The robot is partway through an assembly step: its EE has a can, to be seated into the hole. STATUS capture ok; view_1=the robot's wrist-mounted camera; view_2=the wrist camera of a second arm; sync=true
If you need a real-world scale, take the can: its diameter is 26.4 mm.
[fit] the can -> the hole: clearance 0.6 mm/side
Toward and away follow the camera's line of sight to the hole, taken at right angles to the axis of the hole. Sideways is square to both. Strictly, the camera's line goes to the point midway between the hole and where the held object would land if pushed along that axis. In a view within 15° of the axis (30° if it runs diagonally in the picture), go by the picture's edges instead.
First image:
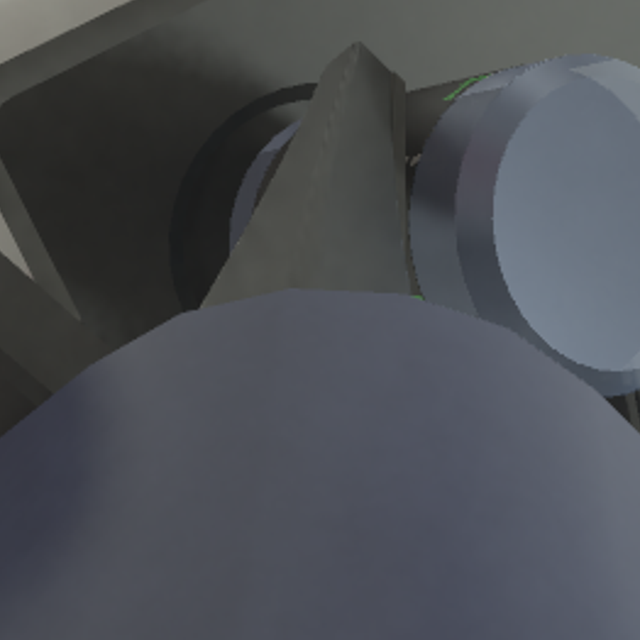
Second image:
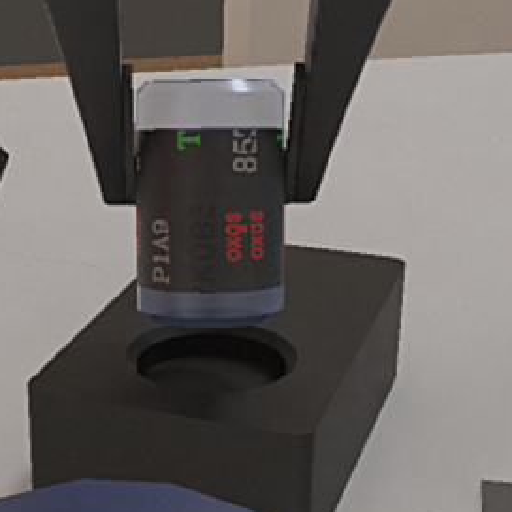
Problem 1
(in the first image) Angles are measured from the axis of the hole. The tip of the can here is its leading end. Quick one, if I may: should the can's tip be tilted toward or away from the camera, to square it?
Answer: Away
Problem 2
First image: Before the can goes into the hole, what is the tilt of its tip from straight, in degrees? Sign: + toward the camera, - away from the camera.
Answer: +4.0°
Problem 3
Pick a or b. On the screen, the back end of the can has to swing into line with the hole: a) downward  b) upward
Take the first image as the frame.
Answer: a
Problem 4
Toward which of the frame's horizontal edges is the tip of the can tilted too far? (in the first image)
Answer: Toward the bottom edge
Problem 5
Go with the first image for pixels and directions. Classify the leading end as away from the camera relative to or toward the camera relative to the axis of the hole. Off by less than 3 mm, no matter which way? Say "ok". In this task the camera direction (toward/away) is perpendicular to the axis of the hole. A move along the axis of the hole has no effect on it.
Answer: ok
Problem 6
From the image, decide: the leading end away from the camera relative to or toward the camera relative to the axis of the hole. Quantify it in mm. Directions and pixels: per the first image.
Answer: 0.2 mm toward
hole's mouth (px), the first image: (320, 237)
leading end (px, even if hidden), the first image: (344, 246)
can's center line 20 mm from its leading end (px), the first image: (456, 236)
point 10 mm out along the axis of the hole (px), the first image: (355, 252)
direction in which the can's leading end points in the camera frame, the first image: [-0.52, 0.13, 0.84]
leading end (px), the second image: (210, 317)
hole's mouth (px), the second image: (211, 354)
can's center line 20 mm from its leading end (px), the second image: (210, 206)
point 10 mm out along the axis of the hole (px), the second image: (212, 303)
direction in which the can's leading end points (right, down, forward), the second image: [0.01, 0.99, 0.16]
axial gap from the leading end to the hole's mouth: 7.3 mm
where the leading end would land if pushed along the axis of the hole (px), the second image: (210, 354)
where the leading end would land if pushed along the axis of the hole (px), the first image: (318, 235)
